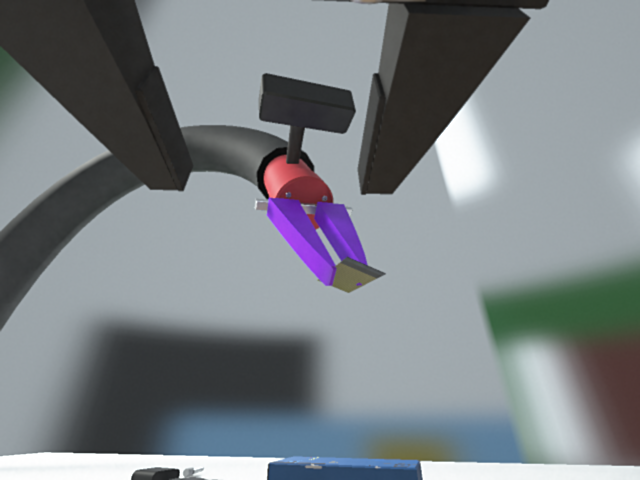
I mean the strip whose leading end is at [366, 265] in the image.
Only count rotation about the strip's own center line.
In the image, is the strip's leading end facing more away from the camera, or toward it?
Toward

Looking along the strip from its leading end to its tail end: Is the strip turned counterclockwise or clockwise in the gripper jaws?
Clockwise
